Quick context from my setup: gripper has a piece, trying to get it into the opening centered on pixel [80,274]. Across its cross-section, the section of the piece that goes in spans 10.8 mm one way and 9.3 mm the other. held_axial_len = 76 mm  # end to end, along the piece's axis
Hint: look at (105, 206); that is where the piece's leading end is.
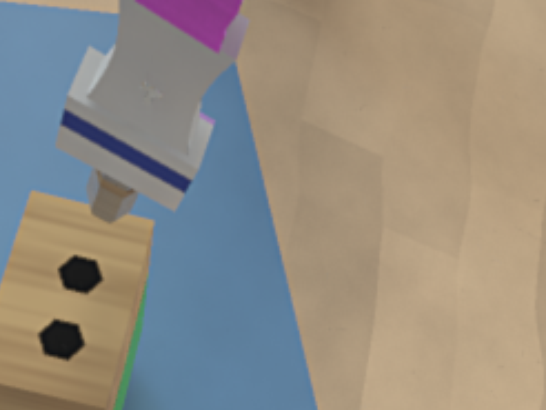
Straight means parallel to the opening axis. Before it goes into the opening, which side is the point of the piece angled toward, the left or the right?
It's angled toward the left.
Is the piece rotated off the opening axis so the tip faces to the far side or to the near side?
far side
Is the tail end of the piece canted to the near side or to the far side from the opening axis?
near side
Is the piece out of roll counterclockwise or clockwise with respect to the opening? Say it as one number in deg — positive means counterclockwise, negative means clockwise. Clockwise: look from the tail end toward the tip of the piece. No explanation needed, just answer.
-4.1
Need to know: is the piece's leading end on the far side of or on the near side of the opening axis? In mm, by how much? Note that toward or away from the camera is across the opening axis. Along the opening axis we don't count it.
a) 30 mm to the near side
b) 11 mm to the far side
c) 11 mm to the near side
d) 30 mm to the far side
b
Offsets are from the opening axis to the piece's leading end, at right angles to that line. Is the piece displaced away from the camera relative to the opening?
Yes
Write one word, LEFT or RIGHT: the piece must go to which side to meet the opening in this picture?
LEFT
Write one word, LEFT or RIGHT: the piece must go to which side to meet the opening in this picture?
LEFT
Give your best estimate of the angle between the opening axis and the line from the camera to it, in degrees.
36.1
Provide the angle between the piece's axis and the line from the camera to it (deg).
40.7
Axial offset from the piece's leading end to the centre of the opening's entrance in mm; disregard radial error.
10 mm
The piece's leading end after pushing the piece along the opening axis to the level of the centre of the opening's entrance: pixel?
(105, 236)
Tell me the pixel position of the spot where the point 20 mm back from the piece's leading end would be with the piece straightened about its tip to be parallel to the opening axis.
(106, 129)
